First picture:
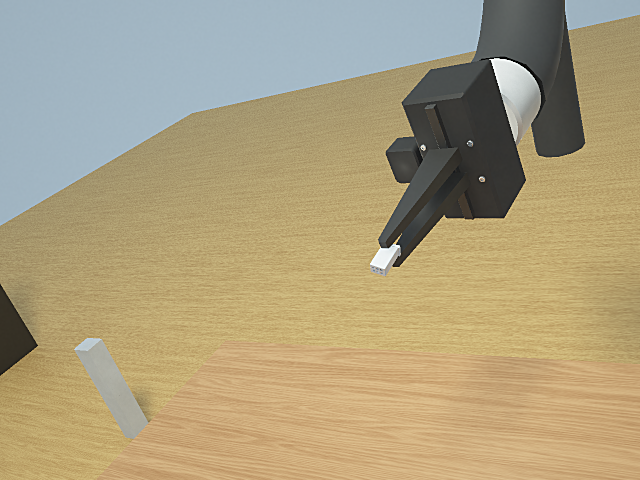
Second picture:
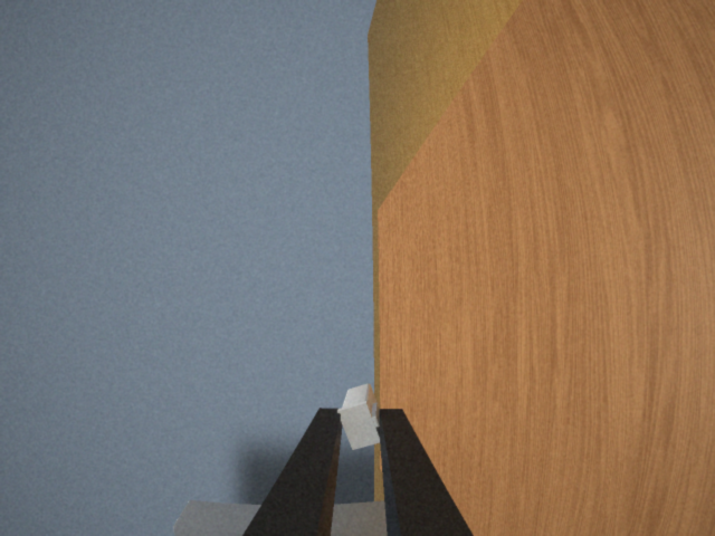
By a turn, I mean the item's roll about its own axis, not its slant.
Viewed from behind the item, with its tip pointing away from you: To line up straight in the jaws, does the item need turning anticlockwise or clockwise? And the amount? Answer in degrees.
Clockwise, 19.8 degrees

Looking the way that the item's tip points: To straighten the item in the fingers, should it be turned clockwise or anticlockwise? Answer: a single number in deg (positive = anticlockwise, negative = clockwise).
-19.8

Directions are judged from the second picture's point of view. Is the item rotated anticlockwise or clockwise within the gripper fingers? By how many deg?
Anticlockwise, 19.8 degrees
